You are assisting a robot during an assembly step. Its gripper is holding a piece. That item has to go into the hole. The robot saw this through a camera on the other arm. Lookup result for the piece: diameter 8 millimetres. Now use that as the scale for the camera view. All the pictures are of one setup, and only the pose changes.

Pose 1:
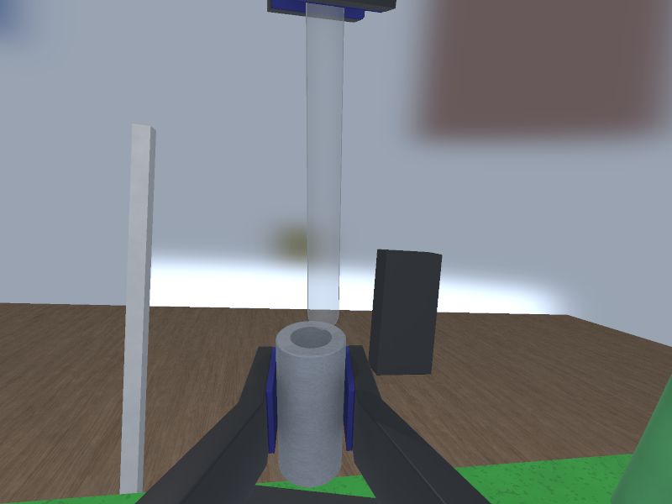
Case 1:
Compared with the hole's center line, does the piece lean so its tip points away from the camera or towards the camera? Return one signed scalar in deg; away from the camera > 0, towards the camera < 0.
-2
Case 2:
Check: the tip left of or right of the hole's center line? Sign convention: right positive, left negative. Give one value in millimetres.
3.3
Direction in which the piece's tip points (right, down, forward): [-0.01, 0.96, 0.27]

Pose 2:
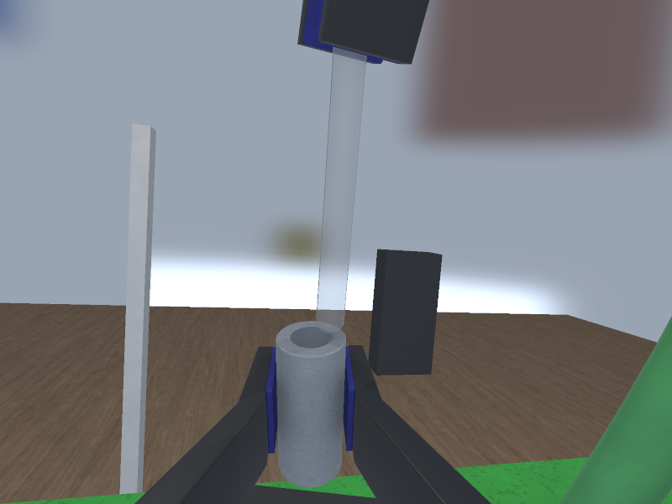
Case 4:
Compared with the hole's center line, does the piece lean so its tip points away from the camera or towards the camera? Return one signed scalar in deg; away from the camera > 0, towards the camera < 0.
-1
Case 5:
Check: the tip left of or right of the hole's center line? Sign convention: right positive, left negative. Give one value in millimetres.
5.2
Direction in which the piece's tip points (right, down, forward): [-0.07, 0.96, 0.29]

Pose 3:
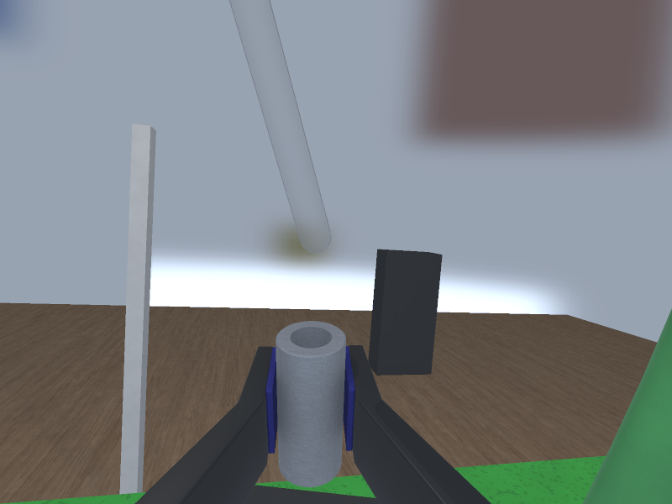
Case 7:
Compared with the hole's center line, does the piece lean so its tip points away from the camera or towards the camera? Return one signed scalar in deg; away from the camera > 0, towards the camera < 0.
4
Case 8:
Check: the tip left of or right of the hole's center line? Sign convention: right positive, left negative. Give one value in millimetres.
2.0
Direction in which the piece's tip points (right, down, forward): [0.24, 0.90, 0.36]

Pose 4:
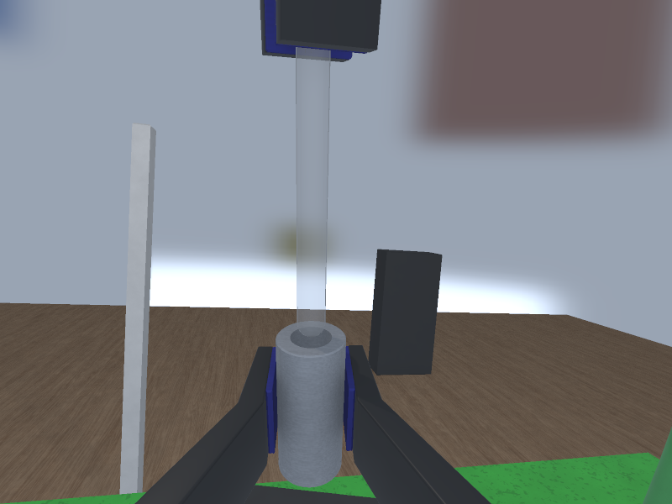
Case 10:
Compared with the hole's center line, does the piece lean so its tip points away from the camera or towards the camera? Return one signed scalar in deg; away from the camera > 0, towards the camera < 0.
0
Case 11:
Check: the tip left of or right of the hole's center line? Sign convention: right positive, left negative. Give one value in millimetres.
0.0
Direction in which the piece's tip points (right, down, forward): [-0.03, 0.95, 0.30]
